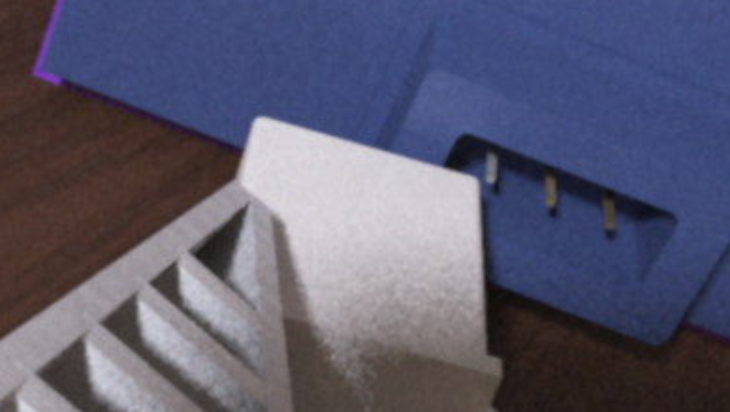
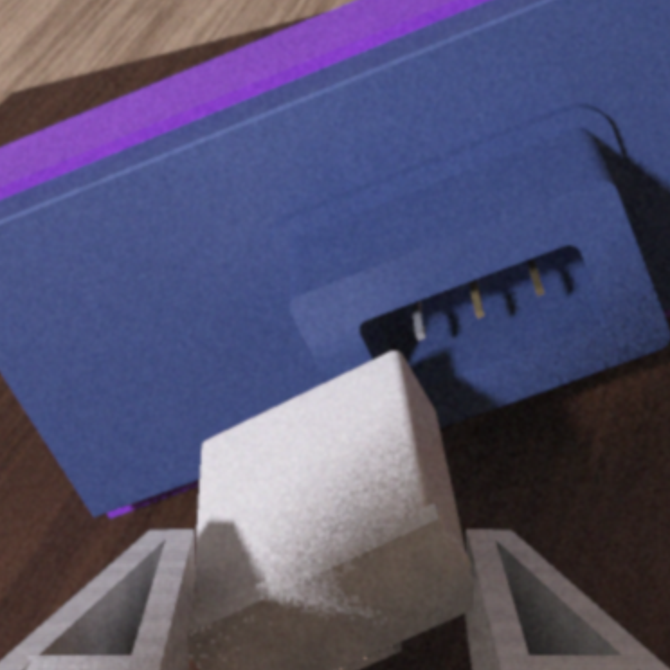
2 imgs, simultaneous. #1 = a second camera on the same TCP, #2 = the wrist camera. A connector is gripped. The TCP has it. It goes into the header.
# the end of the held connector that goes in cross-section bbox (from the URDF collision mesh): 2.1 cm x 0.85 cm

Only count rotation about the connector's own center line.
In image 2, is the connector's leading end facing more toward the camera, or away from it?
Away
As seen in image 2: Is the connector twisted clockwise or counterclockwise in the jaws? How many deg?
Counterclockwise, 28 deg
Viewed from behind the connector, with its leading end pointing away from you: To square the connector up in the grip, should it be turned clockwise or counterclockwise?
Clockwise
